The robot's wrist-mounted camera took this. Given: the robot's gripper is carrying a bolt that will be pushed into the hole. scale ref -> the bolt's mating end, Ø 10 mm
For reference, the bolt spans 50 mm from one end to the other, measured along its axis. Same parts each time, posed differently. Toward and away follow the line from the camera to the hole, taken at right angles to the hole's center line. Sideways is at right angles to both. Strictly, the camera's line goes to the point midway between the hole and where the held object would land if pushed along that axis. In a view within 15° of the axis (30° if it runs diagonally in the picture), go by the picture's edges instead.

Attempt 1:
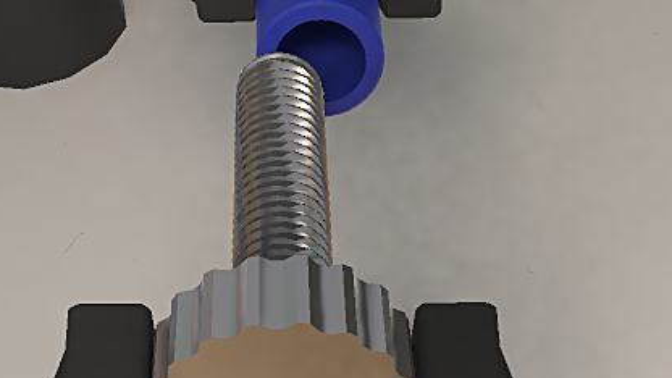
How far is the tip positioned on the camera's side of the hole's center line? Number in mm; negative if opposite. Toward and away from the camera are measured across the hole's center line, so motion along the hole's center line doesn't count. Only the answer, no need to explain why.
-1

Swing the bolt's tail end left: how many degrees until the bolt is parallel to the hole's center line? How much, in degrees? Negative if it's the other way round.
0

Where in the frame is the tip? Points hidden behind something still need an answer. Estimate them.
(279, 88)

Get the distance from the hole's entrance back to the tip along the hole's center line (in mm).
3

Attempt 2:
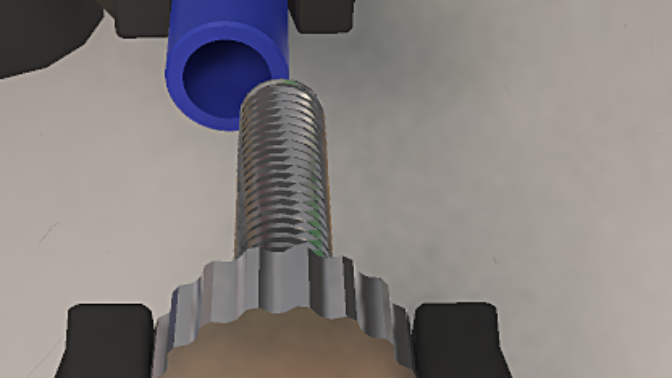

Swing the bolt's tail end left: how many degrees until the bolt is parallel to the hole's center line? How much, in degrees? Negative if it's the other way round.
0

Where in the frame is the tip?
(282, 115)

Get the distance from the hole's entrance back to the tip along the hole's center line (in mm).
8

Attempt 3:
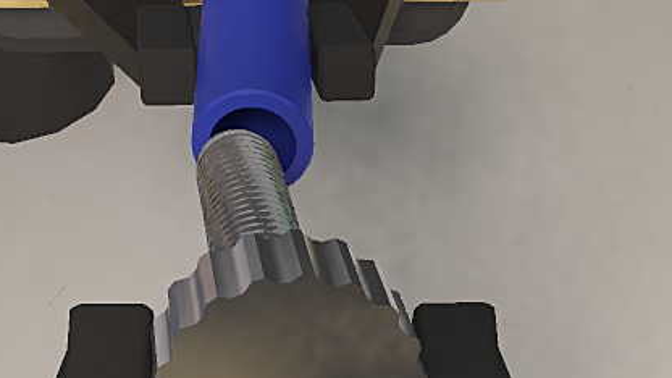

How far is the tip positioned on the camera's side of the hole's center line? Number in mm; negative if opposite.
0

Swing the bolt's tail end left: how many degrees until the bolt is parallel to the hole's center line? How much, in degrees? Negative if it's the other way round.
6

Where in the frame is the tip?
(237, 167)

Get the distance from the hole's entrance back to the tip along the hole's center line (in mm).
5

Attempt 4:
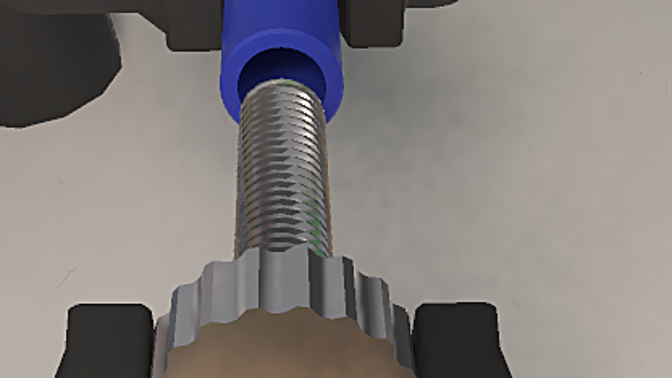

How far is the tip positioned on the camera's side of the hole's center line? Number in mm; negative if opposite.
0

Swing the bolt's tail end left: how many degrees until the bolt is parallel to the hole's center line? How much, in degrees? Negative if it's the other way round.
0

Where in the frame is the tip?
(282, 115)

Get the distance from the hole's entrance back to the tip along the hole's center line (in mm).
6

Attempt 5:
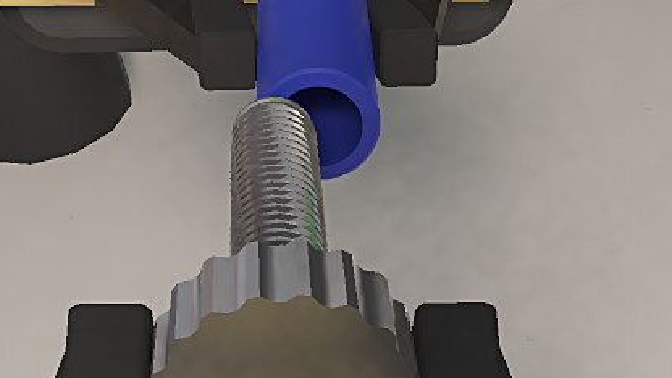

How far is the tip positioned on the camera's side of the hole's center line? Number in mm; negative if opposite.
0

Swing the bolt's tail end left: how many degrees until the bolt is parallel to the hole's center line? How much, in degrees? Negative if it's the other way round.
1

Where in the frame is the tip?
(273, 134)

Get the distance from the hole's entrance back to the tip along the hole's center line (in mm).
2

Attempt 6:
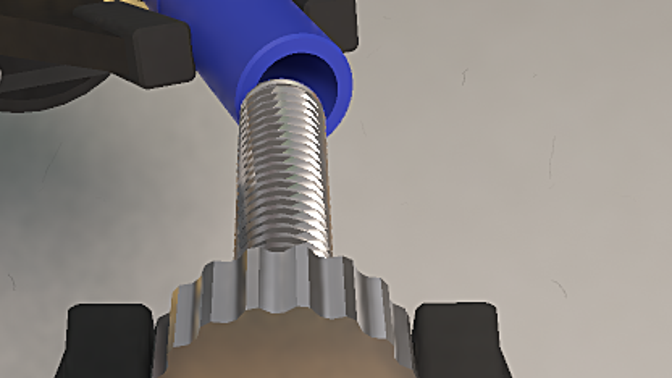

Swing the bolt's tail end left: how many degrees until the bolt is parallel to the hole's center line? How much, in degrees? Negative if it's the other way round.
-19

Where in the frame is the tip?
(282, 115)

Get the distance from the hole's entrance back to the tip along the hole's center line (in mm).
3

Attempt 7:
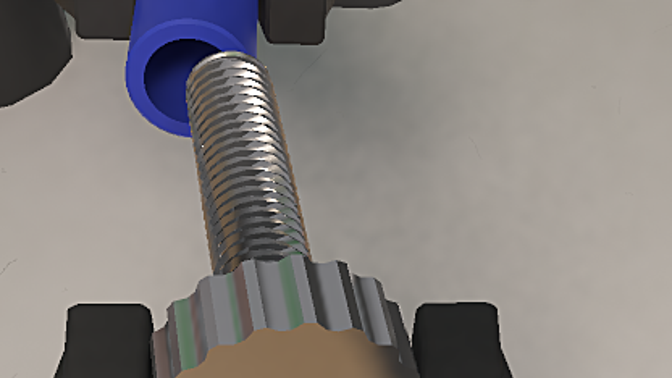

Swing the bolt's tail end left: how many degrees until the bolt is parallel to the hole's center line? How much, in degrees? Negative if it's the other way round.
8

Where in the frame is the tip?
(228, 87)

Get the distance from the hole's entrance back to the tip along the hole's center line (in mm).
1

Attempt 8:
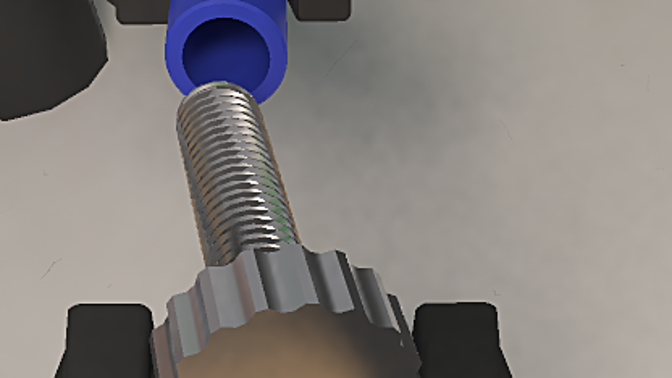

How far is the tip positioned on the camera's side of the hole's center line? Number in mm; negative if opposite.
-1

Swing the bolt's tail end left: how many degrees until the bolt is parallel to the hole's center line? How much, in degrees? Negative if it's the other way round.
9

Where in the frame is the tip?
(218, 118)

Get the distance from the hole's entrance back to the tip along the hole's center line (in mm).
11
